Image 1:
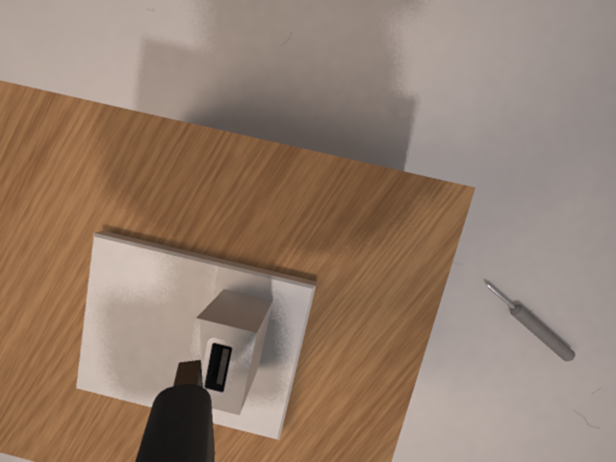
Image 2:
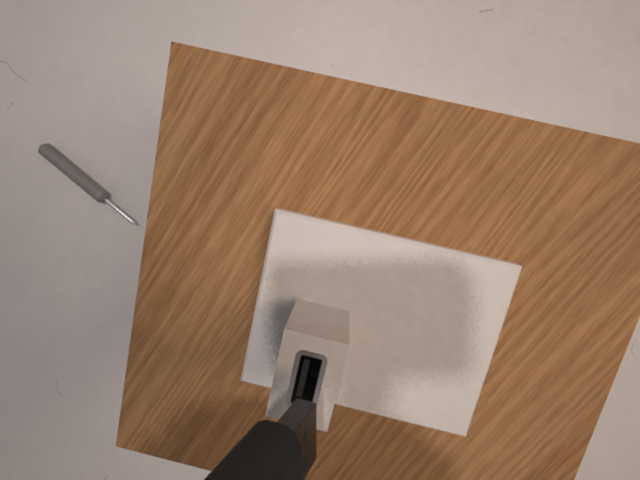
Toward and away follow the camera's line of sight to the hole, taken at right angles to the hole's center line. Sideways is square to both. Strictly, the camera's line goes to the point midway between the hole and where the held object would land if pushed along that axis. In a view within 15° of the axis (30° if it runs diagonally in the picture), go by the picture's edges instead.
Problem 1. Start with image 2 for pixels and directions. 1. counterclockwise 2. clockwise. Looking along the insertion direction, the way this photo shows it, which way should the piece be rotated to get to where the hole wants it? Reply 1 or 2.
2
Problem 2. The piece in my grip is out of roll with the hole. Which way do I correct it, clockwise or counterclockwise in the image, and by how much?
Clockwise, by 13°.
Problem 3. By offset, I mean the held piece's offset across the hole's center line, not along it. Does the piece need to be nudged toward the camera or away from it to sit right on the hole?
Toward it
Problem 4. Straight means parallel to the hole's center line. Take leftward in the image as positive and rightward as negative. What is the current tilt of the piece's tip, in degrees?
-18°
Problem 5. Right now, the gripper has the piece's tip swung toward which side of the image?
Right
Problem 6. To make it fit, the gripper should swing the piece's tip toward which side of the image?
Left
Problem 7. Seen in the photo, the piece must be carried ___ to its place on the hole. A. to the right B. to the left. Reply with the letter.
B
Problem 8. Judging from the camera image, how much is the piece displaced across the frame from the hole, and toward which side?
1.9 mm toward the right
